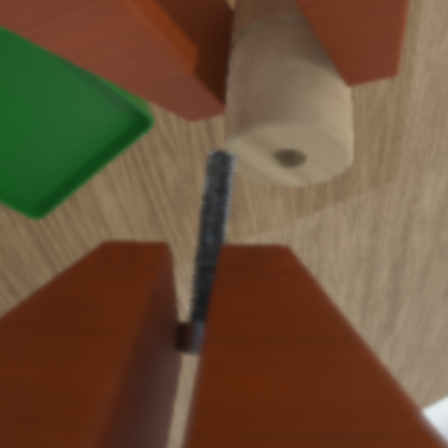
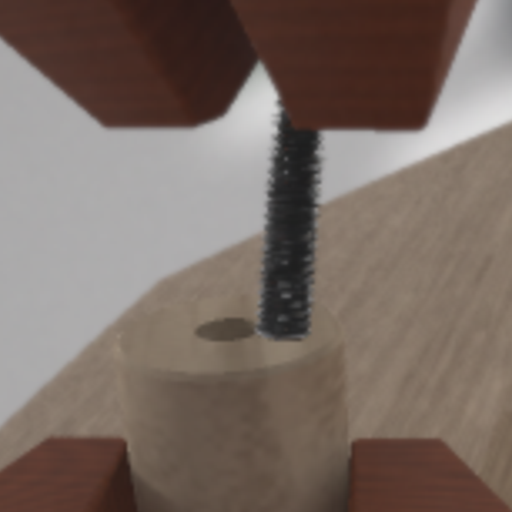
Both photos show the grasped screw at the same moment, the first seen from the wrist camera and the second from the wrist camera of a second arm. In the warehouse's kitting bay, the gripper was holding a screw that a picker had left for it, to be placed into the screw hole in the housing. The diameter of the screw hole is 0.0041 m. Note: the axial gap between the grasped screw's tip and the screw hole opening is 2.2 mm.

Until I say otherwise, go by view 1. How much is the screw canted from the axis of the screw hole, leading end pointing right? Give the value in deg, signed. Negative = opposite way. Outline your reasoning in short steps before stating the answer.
Leading end at (222, 154)
10 mm back along its center line: (210, 251)
If it were straight, that would be at (215, 248)
The difference has a component of 6.3 px left
At about 10.54 px/mm, that's 6.3 / 10.54 = 0.6 mm
Its rear end leans asin(0.6 / 10) = 3° that way, so its leading end points right
Answer: 3
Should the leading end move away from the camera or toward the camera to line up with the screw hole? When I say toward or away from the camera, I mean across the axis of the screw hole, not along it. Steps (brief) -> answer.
View 1: leading end at (222, 154), screw hole at (288, 158)
View 2: leading end at (283, 334), screw hole at (227, 329)
Let g be the gap along the axis, d the offset away from view 1's camera, and s the offset to the right in view 1
s ≈ -6.9 mm
In view 1 it looks -0.3 mm out along the axis: 0.88 g + 0.48 d + 0.03 s = -0.3
In view 2 it looks 2.9 mm across the axis (right is positive): 0.61 d - 0.79 s = 2.9
Solving: g = 2.2 mm, d = -4.2 mm
Answer: away
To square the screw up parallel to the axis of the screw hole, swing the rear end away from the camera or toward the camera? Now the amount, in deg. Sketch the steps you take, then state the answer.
Leading end at (222, 154)
10 mm back along its center line: (210, 251)
If it were straight, that would be at (215, 248)
The difference has a component of 4.9 px away from the camera
At about 3.73 px/mm, that's 4.9 / 3.73 = 1.3 mm
Its rear end leans asin(1.3 / 10) = 7° that way, so its leading end points toward the camera
Answer: toward, 7 degrees
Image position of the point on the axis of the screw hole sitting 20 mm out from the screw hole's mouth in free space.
(285, 341)
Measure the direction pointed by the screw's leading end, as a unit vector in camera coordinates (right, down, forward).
[0.08, -0.92, 0.38]
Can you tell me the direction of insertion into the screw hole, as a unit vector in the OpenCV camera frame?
[0.01, -0.87, 0.50]
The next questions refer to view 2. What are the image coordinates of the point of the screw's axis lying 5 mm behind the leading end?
(289, 239)
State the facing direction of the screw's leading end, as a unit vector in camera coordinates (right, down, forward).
[-0.09, 0.97, 0.24]
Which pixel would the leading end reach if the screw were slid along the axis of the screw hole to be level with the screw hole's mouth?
(285, 373)
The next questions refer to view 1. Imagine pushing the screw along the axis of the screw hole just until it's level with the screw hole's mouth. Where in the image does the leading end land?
(223, 135)
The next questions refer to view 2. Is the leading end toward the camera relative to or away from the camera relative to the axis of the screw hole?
toward
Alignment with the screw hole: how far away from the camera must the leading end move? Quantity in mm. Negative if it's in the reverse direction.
7.5
